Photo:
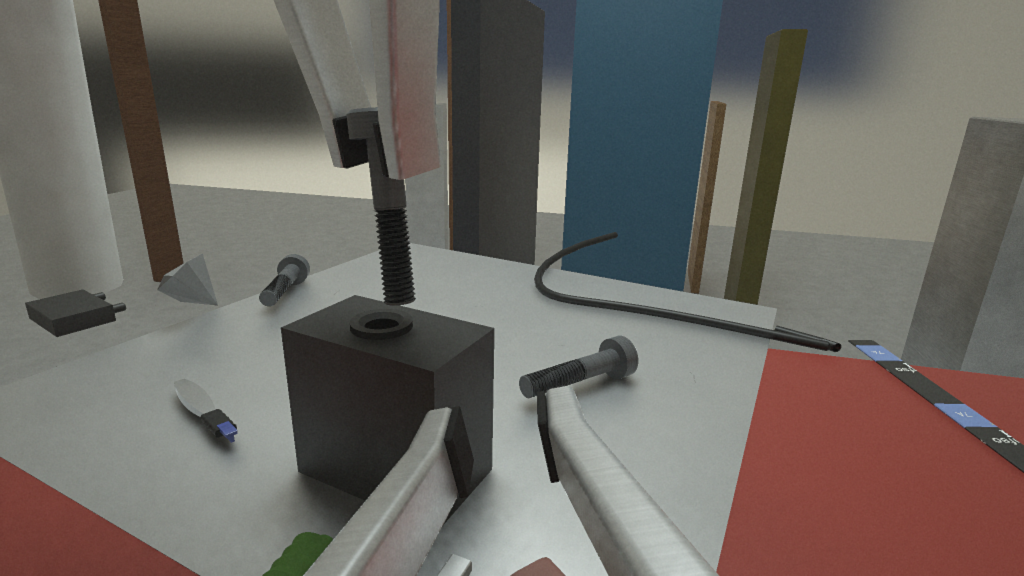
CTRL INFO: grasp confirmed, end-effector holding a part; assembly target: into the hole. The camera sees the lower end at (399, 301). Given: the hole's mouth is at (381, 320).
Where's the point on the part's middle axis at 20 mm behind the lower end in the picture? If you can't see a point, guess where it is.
(394, 248)

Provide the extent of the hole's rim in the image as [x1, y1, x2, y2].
[363, 313, 398, 327]

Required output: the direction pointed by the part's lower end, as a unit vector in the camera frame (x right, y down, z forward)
[0.05, 0.97, 0.24]

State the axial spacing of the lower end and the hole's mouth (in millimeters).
8.2

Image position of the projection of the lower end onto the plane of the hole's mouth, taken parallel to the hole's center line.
(400, 321)

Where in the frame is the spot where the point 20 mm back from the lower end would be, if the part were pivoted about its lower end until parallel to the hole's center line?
(397, 249)

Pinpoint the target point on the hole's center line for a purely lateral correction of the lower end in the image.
(380, 300)

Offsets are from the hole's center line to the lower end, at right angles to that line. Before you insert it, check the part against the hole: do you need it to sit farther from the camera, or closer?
Farther

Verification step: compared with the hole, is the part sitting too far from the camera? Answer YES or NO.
NO

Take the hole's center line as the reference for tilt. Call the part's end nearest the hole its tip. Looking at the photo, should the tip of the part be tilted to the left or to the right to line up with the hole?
To the left.

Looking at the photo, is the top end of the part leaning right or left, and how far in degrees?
Left, 3.1°

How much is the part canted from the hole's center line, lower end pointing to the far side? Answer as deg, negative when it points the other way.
-7.1
